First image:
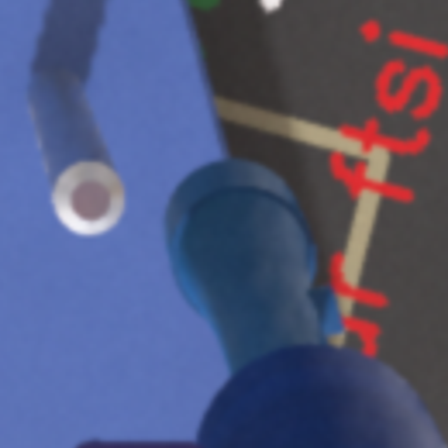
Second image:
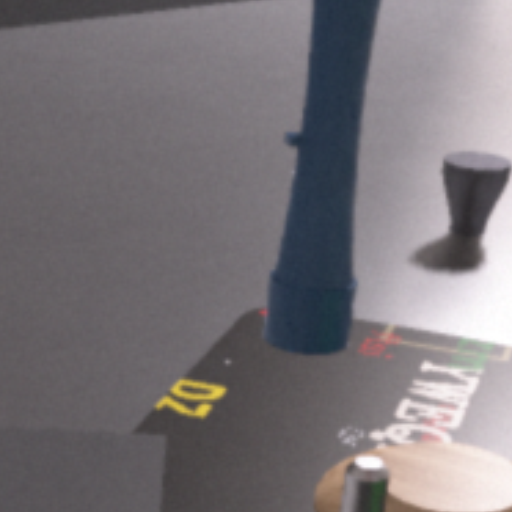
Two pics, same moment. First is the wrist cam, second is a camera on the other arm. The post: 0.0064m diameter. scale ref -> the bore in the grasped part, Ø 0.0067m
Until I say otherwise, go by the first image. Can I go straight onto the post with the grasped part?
No. Tilt the grasped part's tail end 3.3 degrees up in the image, pivoting on its leading end. Shift the grasped part 11 mm left and 2 mm down in the image. Then guide it straight on.
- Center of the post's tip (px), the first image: [90, 200]
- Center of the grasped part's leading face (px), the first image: [232, 228]
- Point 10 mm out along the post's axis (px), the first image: [98, 225]
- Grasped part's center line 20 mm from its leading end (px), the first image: [258, 302]
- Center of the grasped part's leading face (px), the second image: [305, 341]
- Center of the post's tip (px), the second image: [368, 462]
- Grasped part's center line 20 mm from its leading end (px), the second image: [324, 187]
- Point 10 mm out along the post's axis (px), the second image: [377, 397]
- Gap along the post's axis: 18 mm
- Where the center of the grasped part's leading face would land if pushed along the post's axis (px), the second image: [294, 462]
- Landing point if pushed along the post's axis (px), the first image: [207, 183]

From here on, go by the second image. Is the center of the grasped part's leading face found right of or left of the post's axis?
Left

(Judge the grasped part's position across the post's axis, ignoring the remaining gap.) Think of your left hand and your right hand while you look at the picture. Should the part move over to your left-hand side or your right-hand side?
It should move over to the right-hand side.
